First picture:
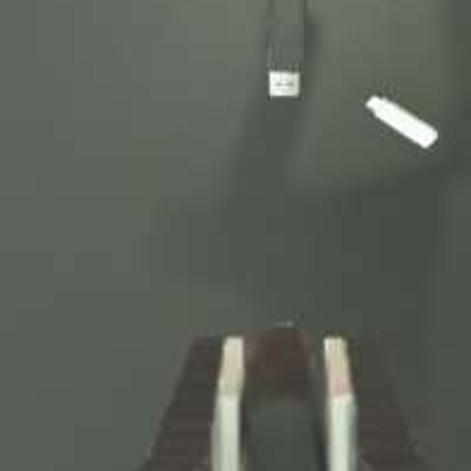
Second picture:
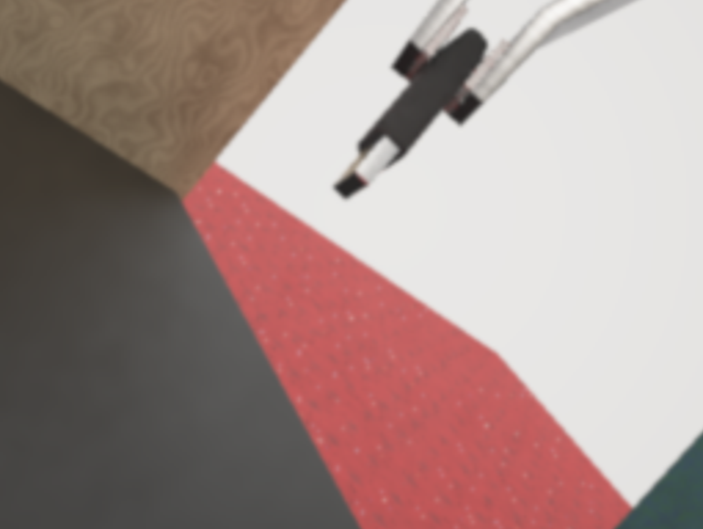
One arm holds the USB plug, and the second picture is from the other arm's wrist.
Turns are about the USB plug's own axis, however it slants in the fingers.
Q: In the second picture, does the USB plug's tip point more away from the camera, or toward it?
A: toward
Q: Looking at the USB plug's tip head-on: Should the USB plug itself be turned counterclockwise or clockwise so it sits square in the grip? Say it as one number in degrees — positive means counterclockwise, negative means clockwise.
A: 8.9
